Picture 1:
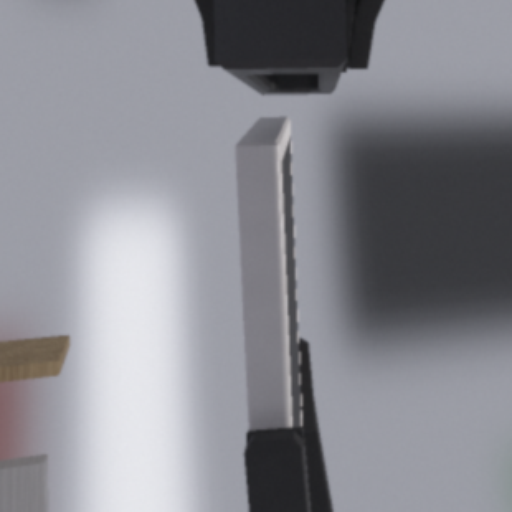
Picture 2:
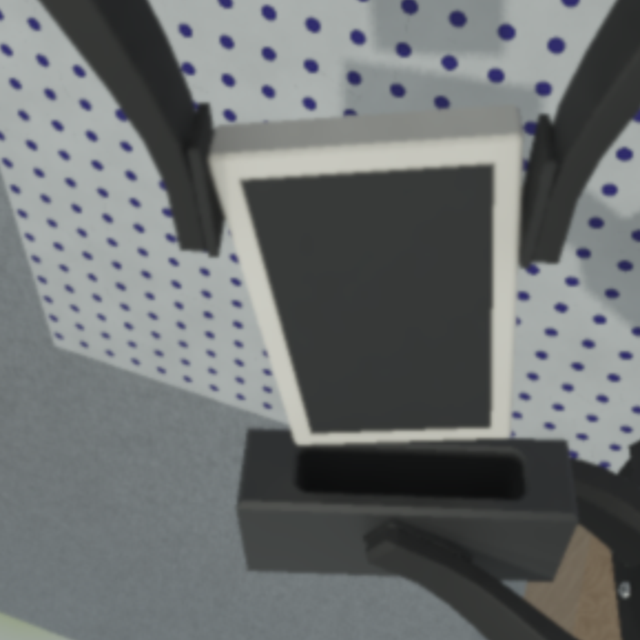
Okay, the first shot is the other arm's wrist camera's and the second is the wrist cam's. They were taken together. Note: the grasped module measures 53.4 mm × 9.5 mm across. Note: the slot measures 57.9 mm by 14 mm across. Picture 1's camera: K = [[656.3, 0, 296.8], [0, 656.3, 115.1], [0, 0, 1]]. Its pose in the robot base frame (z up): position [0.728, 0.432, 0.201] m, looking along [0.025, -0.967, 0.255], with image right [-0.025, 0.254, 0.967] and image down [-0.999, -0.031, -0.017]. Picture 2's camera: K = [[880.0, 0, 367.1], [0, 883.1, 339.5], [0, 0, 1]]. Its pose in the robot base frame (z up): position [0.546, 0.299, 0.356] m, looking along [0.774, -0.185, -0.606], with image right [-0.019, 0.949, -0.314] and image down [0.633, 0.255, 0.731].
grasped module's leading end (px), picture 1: [266, 127]
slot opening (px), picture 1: [290, 84]
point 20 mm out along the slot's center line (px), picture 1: [291, 166]
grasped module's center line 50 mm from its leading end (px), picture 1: [274, 321]
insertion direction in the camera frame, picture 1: [-0.02, -1.00, 0.03]
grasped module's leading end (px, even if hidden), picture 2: [402, 426]
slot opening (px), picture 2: [410, 469]
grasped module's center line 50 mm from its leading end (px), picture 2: [384, 292]
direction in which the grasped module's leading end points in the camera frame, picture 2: [0.10, 0.63, 0.77]
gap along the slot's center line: 10.3 mm
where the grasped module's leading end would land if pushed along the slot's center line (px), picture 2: [399, 448]
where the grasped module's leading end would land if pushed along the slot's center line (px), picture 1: [266, 86]

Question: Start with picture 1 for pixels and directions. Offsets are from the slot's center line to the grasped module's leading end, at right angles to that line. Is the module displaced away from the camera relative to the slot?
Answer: Yes

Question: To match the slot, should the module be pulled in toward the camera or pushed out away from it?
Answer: Pulled in

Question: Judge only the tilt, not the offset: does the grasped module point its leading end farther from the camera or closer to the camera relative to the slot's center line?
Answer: closer

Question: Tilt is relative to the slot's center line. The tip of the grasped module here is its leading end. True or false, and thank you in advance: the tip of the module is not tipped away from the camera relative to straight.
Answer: True

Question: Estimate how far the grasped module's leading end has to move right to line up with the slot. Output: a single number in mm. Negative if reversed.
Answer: 6.0

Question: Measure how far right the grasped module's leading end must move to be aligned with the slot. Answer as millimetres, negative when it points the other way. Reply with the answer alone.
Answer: 6.0

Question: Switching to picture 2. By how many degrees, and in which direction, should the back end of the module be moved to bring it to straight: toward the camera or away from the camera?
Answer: 2°, away from the camera

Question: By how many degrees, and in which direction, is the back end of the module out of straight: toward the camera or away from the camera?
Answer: 2°, toward the camera
